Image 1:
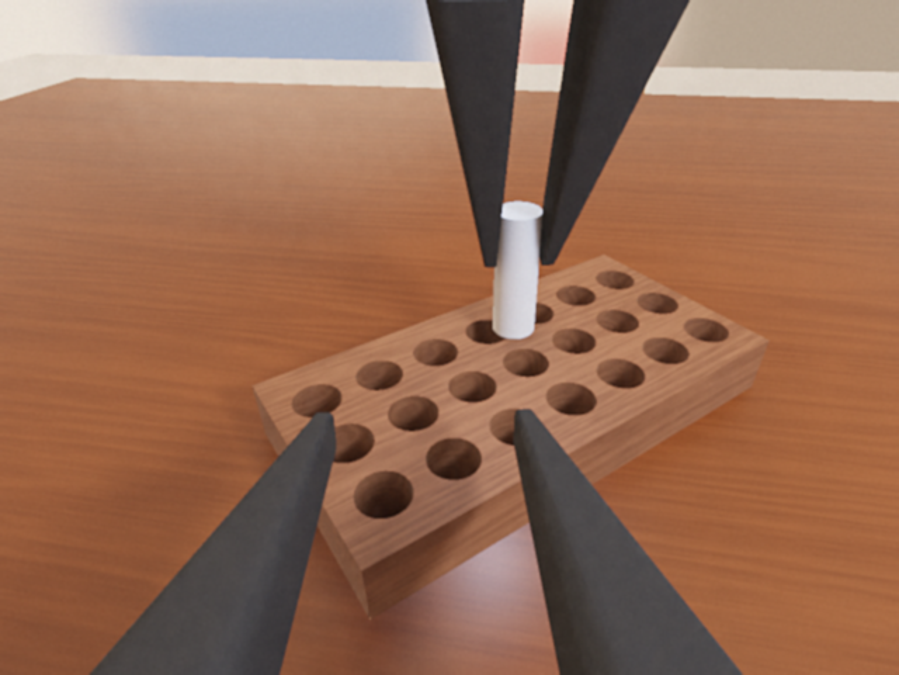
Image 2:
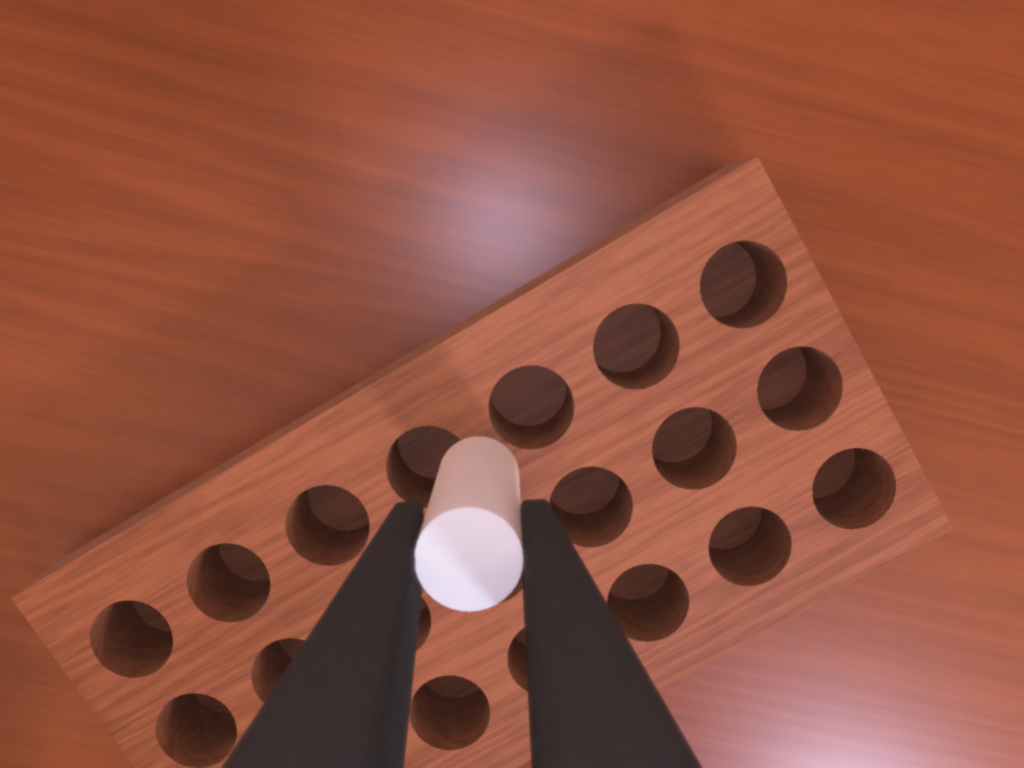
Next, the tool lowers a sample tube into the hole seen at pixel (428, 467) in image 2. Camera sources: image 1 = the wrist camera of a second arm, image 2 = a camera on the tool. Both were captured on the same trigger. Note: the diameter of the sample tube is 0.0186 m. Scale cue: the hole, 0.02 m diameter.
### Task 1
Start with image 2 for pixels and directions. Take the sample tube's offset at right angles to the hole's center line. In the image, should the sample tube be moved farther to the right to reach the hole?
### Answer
No

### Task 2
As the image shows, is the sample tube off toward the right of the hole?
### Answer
Yes

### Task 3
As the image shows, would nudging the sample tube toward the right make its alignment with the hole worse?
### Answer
Yes
